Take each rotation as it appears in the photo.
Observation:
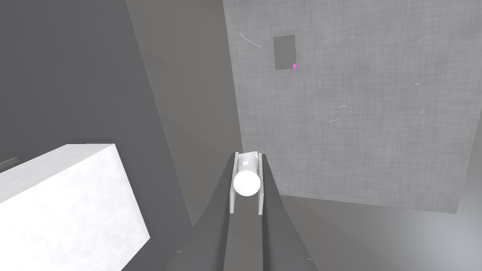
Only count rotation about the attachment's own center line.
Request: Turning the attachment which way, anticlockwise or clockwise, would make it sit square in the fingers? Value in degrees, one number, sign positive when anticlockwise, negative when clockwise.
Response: -12.4
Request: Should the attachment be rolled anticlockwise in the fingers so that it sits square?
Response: No
